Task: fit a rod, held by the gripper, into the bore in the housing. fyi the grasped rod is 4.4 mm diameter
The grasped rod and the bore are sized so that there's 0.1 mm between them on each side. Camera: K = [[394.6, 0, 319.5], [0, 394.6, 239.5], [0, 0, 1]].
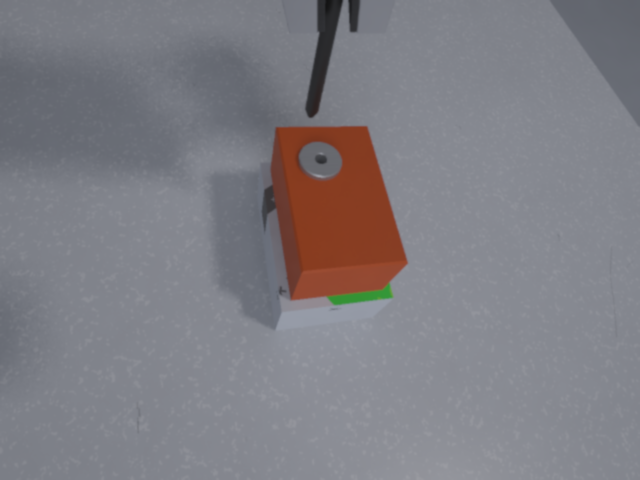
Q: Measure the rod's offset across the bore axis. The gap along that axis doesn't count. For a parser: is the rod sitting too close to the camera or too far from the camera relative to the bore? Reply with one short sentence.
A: It is too close to the camera.

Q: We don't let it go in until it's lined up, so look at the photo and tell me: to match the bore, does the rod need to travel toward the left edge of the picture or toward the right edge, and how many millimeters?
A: Toward the right edge, 7 mm

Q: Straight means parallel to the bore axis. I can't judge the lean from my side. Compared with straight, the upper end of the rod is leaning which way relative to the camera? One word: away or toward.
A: away

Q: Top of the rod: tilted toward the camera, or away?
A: Away

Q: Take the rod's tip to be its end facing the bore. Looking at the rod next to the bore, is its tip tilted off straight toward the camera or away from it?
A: Its tip is tilted off toward the camera.
